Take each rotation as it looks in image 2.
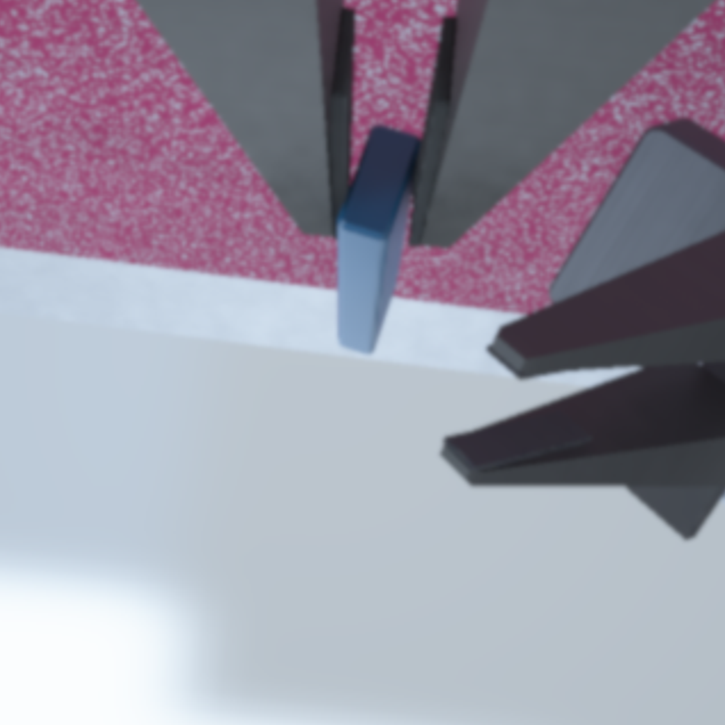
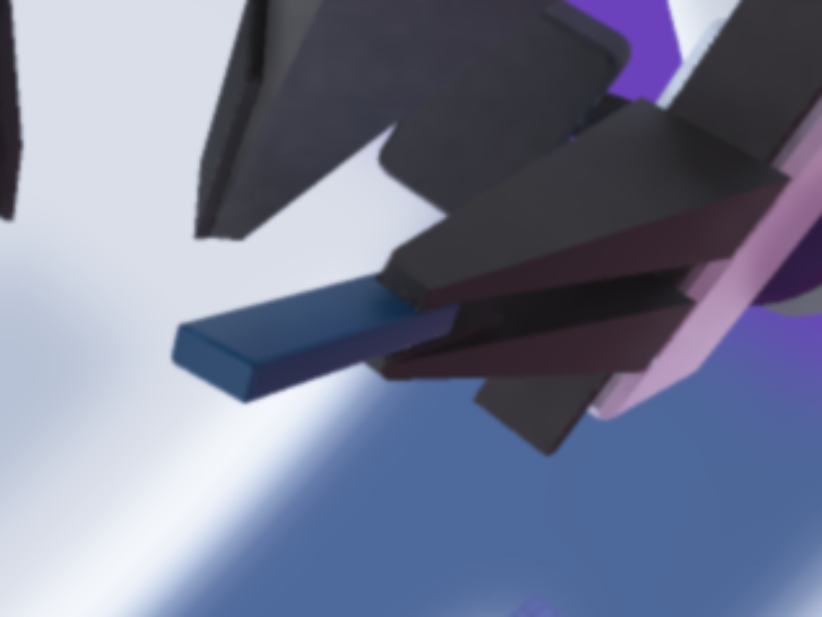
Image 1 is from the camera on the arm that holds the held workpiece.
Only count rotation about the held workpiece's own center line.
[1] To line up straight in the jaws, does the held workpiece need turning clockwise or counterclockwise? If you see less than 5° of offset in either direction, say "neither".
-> Clockwise

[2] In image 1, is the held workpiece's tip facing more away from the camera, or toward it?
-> Away
